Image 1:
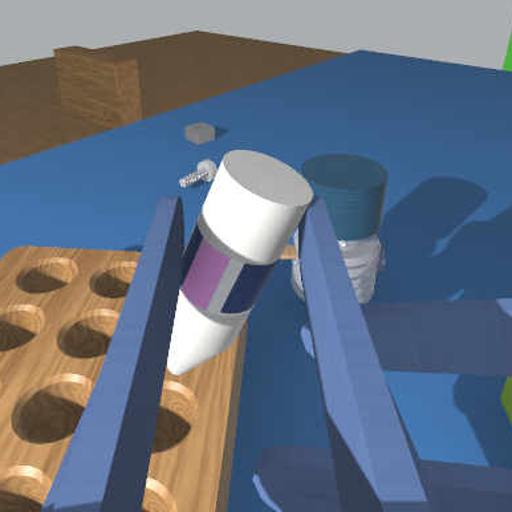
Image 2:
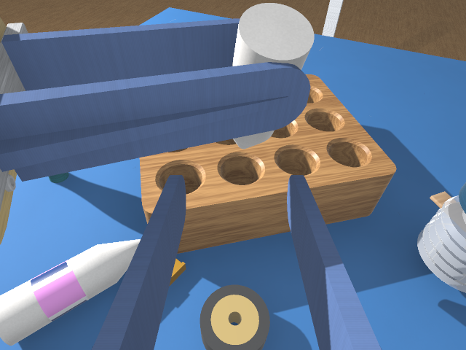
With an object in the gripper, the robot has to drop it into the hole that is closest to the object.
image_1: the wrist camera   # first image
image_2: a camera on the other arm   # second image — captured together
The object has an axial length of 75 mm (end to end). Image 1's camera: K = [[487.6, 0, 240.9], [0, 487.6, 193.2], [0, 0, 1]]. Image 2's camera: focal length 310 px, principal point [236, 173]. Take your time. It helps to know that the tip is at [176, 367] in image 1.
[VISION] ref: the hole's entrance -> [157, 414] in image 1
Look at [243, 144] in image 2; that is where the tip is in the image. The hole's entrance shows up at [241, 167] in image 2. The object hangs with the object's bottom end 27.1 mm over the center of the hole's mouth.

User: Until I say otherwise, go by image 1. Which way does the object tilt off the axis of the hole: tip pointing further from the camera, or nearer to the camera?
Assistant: Further
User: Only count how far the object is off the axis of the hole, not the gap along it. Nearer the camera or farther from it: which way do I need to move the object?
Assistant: Farther from it.
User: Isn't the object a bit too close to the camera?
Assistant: Yes
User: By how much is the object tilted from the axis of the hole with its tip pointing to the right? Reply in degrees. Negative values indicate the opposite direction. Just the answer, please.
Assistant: -20.5
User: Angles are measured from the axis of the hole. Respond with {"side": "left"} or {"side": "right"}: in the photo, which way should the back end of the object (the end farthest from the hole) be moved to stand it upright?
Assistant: {"side": "left"}
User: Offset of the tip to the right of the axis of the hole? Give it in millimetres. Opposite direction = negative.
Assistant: 7.9
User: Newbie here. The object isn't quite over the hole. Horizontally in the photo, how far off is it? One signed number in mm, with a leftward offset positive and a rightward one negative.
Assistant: -7.9 mm
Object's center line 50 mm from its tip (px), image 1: [232, 250]
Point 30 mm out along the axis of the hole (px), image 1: [150, 352]
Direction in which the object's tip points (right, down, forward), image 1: [-0.37, 0.80, 0.47]
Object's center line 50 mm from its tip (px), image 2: [261, 82]
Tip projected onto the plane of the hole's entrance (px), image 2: [240, 178]
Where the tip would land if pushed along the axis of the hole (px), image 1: [181, 423]
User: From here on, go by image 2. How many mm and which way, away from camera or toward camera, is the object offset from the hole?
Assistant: 9.6 mm toward the camera.
